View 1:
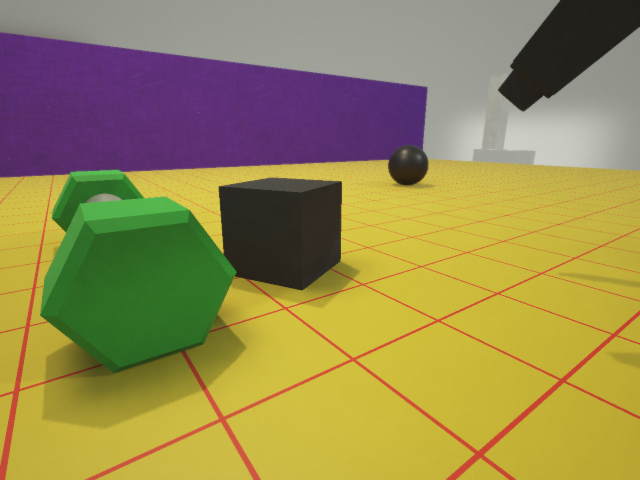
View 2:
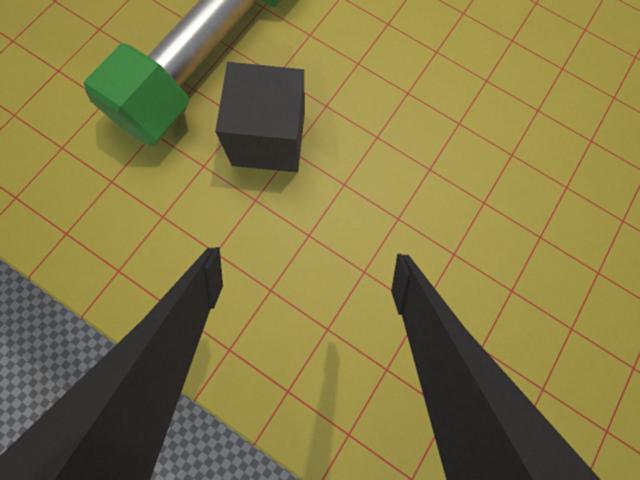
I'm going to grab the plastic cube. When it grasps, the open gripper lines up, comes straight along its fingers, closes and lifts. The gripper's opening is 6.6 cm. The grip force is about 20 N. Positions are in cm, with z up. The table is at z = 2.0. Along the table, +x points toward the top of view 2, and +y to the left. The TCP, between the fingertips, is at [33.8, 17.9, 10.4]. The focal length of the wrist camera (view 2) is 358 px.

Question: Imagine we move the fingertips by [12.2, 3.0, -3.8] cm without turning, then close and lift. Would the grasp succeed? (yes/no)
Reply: yes

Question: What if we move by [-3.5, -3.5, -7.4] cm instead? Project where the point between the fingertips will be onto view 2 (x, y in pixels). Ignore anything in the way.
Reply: [369, 350]

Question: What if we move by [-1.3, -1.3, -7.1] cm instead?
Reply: [330, 310]
